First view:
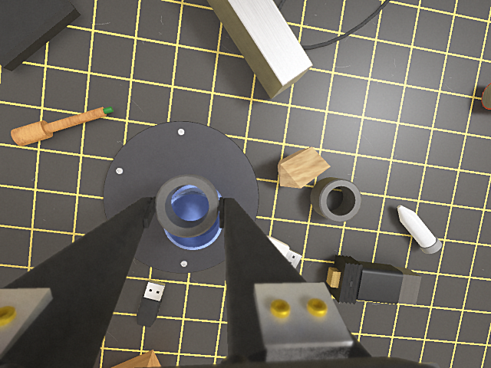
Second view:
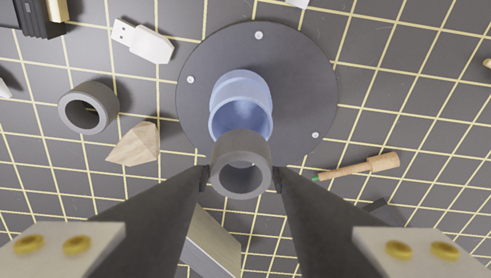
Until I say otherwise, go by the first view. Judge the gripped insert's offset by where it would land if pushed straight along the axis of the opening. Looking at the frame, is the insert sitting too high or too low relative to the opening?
Too high
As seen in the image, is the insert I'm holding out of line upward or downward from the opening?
upward
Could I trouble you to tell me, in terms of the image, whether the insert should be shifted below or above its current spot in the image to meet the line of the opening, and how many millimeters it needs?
Below, 12.0 mm
